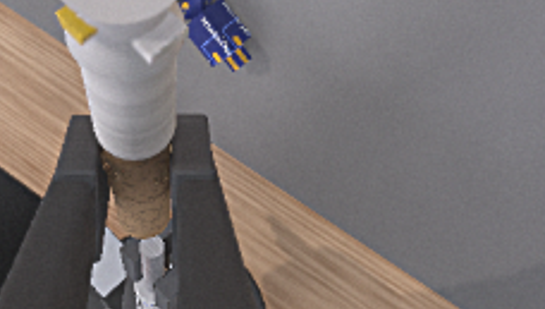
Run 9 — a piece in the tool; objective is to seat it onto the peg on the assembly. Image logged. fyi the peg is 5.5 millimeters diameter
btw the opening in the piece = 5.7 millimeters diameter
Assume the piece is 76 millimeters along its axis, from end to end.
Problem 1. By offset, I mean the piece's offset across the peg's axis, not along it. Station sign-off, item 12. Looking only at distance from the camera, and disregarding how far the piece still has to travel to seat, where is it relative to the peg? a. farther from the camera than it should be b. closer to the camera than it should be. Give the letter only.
b
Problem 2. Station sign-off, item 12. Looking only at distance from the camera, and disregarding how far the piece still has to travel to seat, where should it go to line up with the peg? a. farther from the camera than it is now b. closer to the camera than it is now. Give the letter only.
a
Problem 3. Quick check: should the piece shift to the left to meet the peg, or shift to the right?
It should shift to the right.
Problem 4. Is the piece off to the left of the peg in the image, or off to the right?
It's off to the left.
